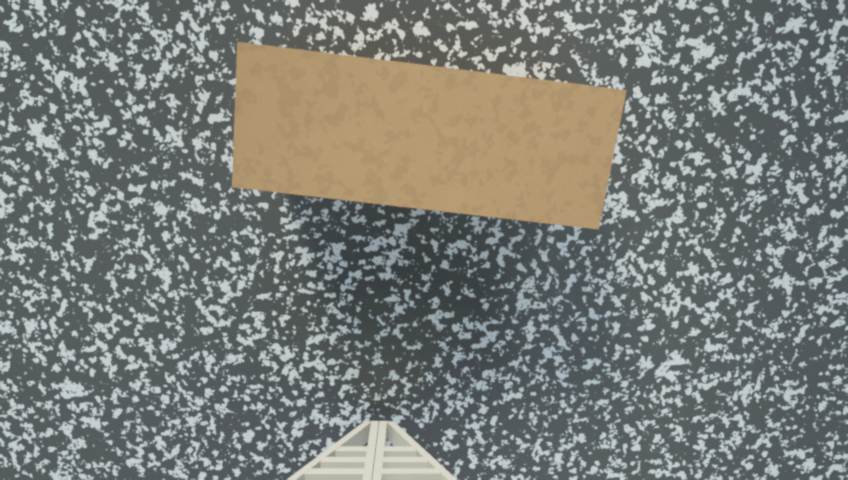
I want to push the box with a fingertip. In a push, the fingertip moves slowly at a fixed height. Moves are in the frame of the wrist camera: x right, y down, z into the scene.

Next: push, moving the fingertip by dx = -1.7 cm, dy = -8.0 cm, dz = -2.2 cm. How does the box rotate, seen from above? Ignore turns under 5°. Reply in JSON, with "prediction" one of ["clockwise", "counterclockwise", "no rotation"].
{"prediction": "clockwise"}

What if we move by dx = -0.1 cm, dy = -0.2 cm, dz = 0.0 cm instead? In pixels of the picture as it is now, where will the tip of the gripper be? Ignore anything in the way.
(375, 419)
